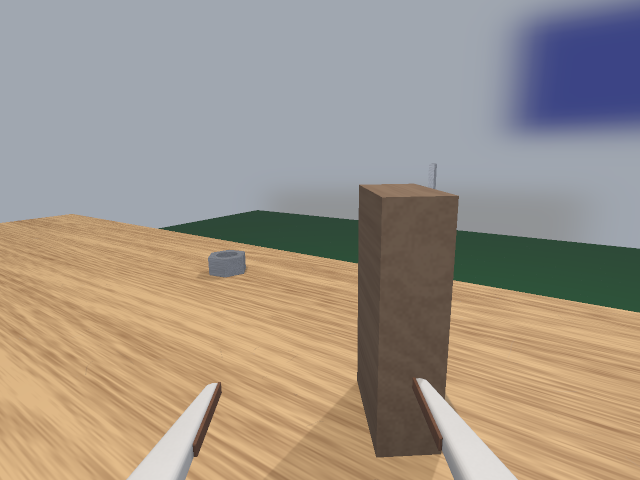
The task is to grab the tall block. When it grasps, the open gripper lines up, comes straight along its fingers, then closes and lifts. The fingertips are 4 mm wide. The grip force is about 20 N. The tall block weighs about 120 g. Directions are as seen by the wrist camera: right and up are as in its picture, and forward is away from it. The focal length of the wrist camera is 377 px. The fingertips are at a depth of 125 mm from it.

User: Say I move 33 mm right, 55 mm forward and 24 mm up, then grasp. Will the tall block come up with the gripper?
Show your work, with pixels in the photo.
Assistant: Open fingertips: (322, 290) and (453, 288)
Their height above the table: 69 mm
Way in: clear.
The fingers overlap it by 28 mm from their tips.
Width at the pads: 29 mm
Once gripped, the pads press on it head-on.
Weight: about 120 g
Center of mass: (396, 309)
The pads can hold that.
Answer: Yes
